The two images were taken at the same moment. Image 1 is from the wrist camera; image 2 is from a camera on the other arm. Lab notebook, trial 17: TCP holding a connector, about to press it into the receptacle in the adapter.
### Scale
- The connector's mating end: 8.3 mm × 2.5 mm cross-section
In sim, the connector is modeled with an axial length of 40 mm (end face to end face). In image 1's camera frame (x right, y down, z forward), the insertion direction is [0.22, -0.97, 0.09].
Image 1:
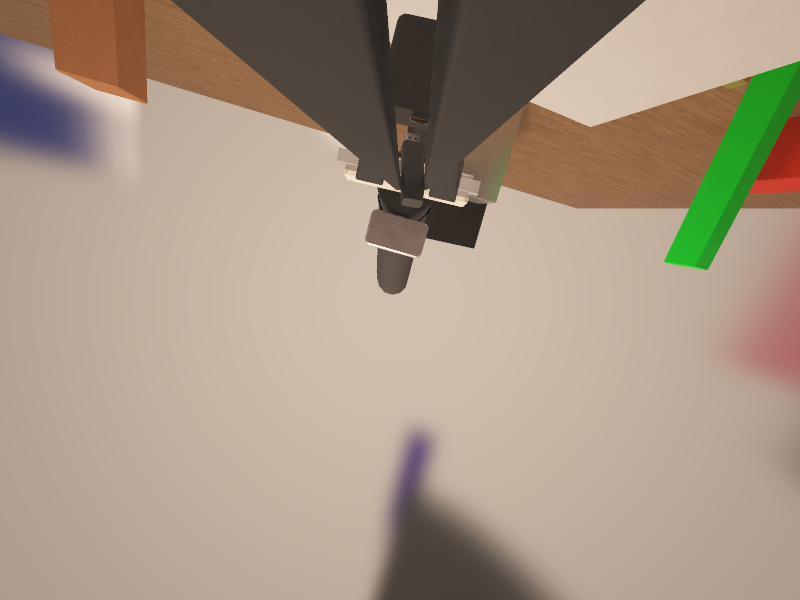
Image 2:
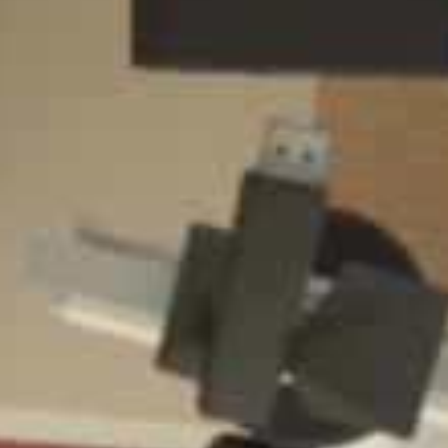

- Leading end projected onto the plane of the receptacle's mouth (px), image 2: (302, 70)
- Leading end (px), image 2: (299, 125)
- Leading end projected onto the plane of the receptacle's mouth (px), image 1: (414, 123)
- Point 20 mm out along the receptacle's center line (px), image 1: (410, 156)
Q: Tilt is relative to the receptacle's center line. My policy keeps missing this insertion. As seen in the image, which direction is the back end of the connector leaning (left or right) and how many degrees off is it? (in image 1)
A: Right, 11 degrees
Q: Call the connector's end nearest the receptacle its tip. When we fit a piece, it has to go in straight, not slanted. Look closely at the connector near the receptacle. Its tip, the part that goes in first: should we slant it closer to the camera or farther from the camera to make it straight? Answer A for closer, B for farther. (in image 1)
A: A
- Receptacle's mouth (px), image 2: (286, 71)
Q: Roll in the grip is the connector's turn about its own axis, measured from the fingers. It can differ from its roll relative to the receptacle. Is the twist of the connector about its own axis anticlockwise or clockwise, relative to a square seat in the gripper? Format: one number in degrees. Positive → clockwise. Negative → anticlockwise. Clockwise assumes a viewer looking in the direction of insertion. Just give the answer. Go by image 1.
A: 18
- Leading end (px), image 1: (412, 135)
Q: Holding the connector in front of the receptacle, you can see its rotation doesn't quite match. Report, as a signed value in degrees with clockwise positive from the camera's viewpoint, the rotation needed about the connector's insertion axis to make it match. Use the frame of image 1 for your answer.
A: -13 degrees
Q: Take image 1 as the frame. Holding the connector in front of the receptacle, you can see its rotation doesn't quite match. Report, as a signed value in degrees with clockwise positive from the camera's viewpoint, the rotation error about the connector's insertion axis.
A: +13 degrees
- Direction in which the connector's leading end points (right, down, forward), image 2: [0.22, -0.90, -0.38]
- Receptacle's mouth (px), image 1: (419, 120)
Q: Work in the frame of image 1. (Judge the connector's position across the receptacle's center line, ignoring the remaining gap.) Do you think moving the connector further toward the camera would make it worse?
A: No
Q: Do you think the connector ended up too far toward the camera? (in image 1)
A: No
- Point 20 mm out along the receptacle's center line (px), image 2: (280, 231)
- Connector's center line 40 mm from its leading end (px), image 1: (412, 202)
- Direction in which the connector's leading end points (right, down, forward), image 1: [0.01, -0.97, 0.25]
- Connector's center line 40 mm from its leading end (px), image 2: (231, 411)
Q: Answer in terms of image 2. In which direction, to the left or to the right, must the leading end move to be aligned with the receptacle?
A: Left
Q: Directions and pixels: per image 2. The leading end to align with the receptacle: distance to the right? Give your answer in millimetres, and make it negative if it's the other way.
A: -1.9
